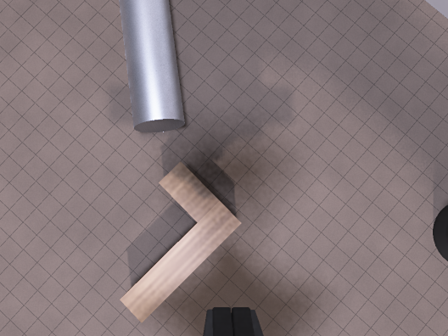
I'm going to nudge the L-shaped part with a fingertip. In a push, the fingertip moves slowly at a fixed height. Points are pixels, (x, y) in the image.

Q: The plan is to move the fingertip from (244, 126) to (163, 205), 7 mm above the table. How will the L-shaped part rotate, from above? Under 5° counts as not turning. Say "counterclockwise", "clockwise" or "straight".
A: counterclockwise
